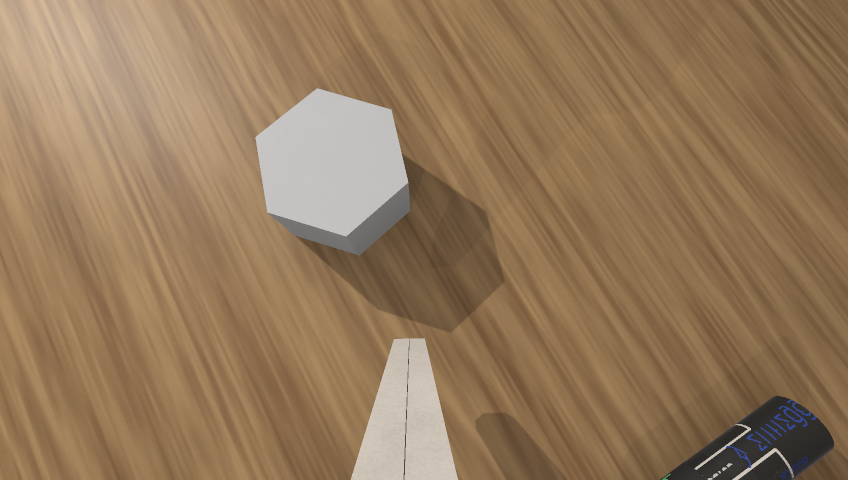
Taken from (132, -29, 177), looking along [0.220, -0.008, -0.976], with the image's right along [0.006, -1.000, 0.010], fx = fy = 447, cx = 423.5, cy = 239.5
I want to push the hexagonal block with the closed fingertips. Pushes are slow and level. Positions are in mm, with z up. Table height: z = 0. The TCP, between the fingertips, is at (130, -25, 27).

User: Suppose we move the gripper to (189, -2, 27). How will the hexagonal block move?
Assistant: It slides along with almost no turn.

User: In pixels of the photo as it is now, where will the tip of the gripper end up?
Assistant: (345, 175)

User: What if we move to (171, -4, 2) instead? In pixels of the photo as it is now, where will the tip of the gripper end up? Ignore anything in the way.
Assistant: (358, 241)

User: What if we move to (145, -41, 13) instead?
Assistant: (452, 302)
